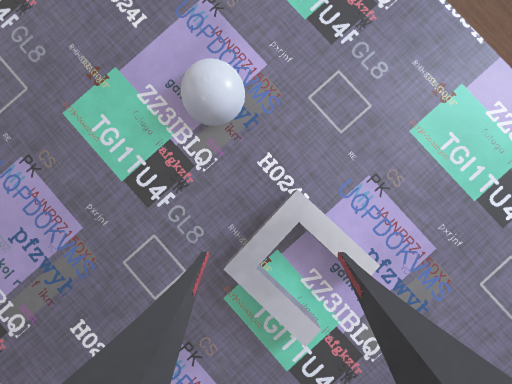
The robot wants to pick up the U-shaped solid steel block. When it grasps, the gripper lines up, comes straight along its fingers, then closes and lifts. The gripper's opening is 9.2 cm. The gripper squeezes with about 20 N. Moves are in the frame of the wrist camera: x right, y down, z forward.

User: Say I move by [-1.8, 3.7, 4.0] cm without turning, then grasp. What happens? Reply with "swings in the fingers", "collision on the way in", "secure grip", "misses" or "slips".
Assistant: swings in the fingers

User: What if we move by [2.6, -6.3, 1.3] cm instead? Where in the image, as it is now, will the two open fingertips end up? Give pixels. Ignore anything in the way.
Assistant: [246, 167] and [366, 167]

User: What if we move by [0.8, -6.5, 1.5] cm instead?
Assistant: [222, 165] and [340, 165]

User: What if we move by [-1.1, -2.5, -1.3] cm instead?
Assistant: [187, 220] and [327, 221]

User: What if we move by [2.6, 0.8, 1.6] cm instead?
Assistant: [245, 257] and [363, 258]

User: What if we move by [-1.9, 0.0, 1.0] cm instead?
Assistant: [186, 250] and [307, 250]

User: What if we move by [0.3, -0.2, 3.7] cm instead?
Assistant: [221, 240] and [326, 241]

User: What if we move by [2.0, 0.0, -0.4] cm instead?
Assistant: [235, 255] and [368, 256]
